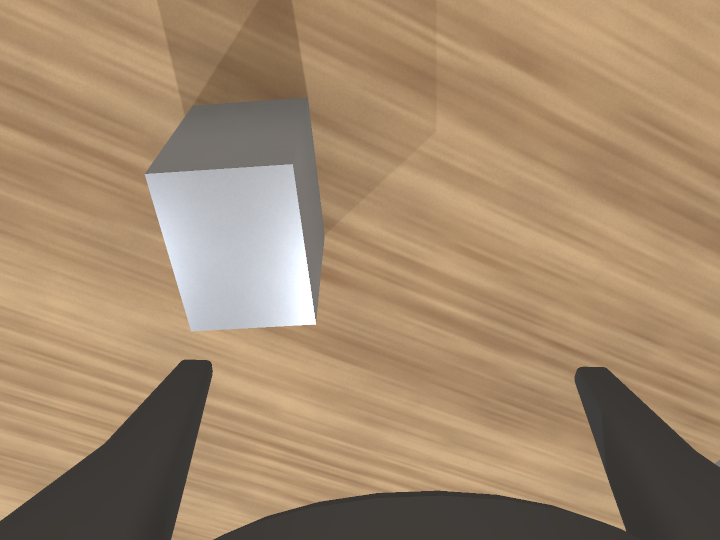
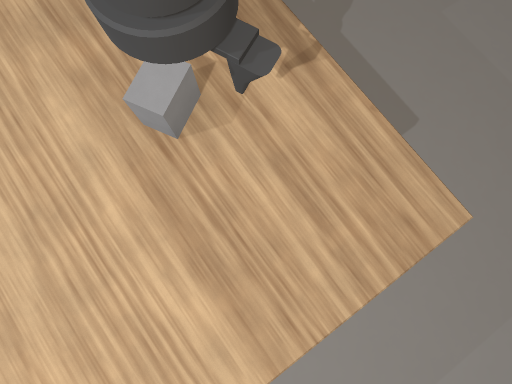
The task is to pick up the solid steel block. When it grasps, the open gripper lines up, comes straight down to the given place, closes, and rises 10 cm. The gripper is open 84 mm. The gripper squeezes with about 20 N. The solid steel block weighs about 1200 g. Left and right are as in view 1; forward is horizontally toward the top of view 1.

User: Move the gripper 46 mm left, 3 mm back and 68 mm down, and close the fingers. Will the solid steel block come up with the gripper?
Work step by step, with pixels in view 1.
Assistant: Open fingertips: (115, 229) and (371, 234)
Their height above the table: 47 mm
Way in: clear.
The fingers overlap it by 12 mm from their tips.
Width at the pads: 42 mm
Once gripped, the pads press on it about 5° from head-on.
Weight: about 1200 g
Center of mass: (251, 210), 1 mm horizontally from the middle of where it's gripped
The pads can hold that.
Answer: Yes

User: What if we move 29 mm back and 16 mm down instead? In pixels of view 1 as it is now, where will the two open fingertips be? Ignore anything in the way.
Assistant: (238, 403) and (538, 408)

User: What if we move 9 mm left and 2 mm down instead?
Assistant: (175, 361) and (534, 367)

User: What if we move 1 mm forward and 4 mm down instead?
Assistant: (215, 351) and (570, 358)

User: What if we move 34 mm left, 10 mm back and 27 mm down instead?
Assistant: (113, 325) and (416, 331)

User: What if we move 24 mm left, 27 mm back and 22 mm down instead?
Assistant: (155, 384) and (448, 389)
